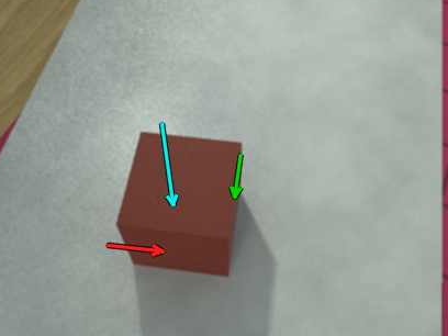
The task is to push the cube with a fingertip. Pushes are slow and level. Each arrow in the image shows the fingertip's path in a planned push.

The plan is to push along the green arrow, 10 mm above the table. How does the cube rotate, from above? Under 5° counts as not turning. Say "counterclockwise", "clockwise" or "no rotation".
clockwise

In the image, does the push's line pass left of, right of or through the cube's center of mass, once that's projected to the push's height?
Right of it

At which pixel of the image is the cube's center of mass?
(185, 205)

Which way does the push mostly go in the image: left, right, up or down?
down
